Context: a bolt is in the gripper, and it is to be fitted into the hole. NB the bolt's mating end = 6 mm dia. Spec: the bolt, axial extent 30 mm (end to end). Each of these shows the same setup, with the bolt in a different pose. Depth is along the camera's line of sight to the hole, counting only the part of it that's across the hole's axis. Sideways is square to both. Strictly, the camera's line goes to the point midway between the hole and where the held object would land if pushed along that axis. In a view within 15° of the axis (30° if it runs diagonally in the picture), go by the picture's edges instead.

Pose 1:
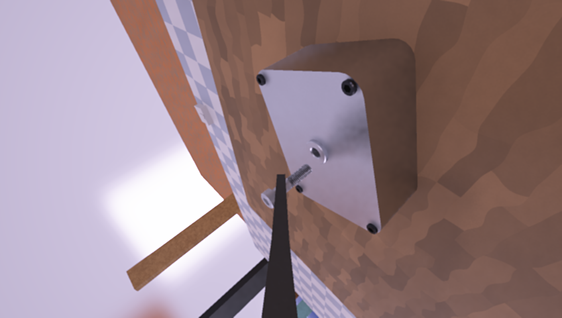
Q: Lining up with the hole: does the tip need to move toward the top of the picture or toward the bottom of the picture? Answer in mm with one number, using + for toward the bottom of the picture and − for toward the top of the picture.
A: -4
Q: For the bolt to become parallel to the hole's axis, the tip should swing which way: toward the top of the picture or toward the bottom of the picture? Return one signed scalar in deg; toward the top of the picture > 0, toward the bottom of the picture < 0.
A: 0
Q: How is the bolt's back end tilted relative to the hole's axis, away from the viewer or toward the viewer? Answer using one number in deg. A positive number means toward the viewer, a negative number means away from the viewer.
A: 0
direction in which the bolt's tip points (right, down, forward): [0.74, -0.54, 0.40]

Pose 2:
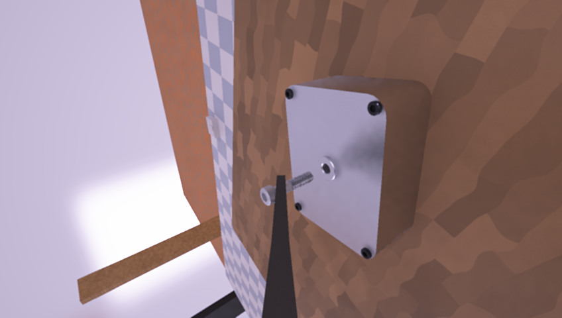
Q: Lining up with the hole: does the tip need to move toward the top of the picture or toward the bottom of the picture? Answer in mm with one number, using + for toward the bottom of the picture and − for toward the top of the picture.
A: 0
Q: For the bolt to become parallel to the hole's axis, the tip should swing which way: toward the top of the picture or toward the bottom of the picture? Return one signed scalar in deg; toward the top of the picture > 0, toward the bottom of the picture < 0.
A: 0
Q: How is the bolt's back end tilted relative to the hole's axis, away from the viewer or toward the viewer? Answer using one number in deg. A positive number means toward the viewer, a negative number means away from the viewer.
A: 0
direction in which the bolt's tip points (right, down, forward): [0.81, -0.31, 0.50]

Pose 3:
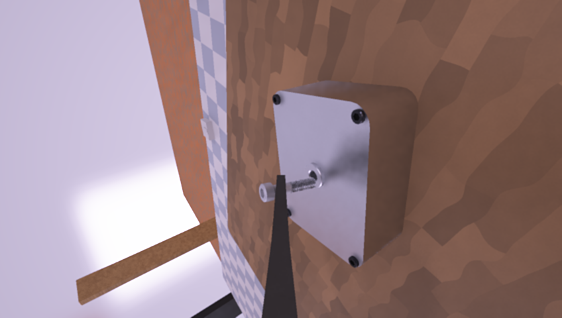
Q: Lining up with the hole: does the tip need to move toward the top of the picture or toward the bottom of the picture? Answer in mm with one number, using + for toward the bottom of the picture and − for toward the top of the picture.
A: -3
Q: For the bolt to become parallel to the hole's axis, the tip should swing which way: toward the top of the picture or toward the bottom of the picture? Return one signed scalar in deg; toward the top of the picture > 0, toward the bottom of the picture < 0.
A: +12
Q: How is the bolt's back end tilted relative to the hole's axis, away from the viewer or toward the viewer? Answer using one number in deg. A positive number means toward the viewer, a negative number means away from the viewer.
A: -2
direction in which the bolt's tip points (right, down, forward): [0.89, -0.13, 0.43]

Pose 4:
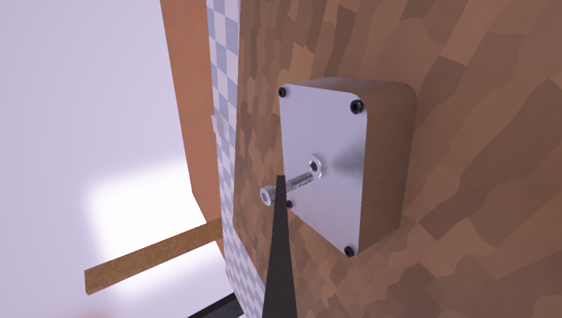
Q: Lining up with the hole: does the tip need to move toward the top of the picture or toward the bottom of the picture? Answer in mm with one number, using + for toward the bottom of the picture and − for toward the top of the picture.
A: -4
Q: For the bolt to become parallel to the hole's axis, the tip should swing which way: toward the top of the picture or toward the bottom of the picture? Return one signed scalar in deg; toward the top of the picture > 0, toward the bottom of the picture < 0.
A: -3
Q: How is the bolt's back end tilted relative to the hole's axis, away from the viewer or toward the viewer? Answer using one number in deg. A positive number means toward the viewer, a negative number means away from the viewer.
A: +1
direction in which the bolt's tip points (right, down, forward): [0.81, -0.31, 0.50]

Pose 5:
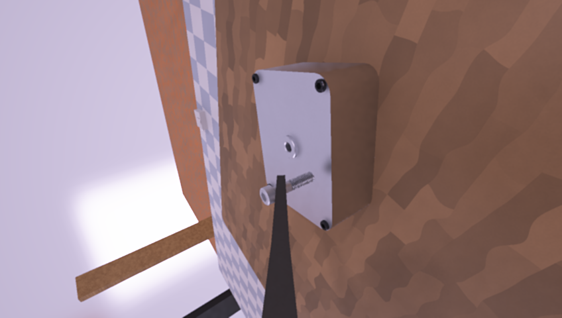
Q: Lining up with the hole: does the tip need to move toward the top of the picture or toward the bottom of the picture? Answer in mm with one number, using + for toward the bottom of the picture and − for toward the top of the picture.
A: -21
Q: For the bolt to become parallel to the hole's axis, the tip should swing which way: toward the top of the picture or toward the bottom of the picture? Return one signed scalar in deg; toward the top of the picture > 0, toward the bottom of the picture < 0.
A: +1
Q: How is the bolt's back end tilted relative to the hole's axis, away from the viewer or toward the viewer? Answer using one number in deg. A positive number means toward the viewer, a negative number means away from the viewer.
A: -3
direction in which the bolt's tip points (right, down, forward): [0.83, -0.31, 0.46]

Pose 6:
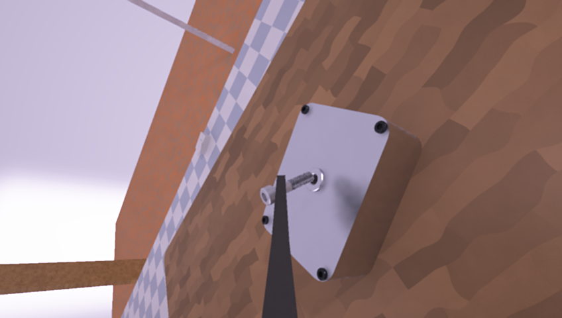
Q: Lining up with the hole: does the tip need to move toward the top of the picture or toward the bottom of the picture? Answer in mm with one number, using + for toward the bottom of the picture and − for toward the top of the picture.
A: +1
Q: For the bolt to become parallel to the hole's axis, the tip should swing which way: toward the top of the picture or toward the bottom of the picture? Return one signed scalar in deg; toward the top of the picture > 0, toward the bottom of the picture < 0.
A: -30
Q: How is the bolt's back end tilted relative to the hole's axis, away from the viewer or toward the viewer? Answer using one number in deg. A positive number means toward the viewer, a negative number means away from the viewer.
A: -4
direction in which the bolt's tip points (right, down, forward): [0.81, -0.31, 0.50]

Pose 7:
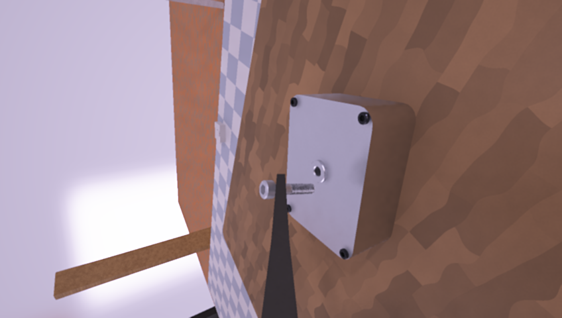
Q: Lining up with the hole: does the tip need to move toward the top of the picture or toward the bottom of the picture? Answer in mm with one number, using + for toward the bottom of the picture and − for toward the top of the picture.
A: -9
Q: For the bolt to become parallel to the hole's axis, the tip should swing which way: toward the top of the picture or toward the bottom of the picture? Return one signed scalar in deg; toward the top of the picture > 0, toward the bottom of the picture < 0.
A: +11
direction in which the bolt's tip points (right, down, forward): [0.86, 0.04, 0.51]
